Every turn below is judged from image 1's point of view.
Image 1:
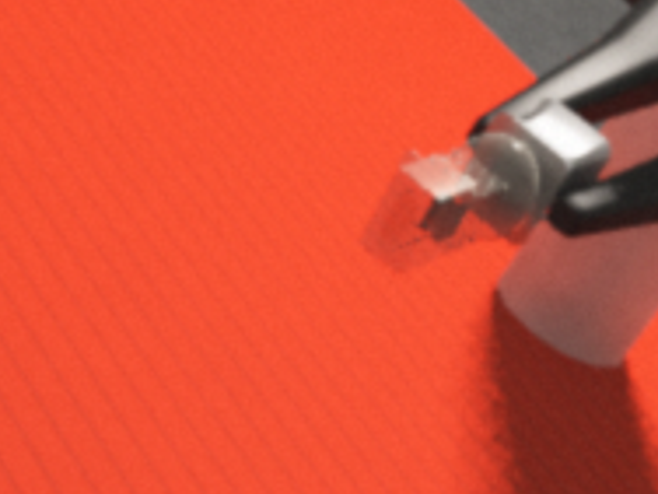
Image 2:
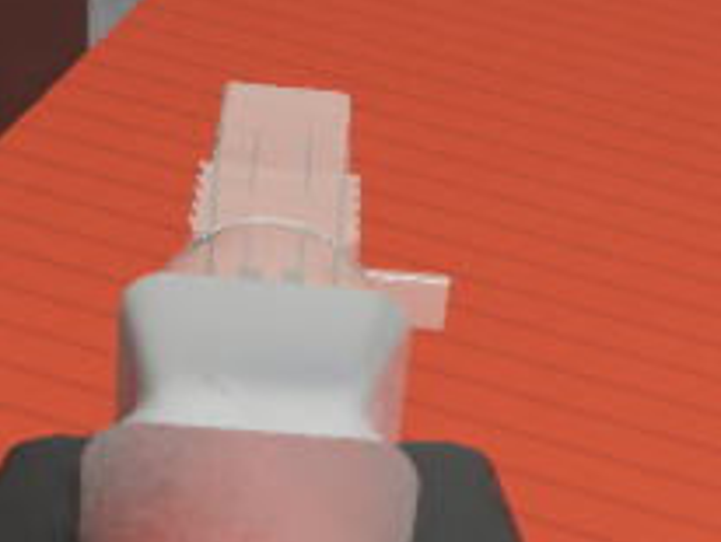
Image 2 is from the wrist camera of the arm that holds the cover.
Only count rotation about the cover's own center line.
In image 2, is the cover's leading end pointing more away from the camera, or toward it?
Away
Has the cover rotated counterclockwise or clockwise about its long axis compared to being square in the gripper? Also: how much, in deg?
4° counterclockwise
